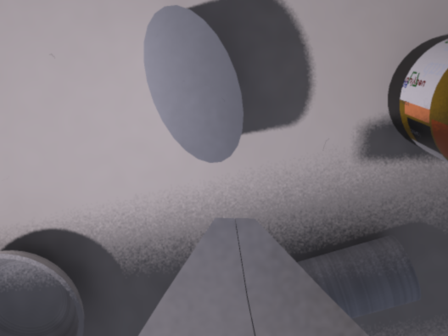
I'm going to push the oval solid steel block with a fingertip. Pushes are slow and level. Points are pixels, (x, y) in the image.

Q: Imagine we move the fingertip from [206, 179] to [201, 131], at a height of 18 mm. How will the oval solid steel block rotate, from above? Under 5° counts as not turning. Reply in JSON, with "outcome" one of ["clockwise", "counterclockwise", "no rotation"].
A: {"outcome": "no rotation"}
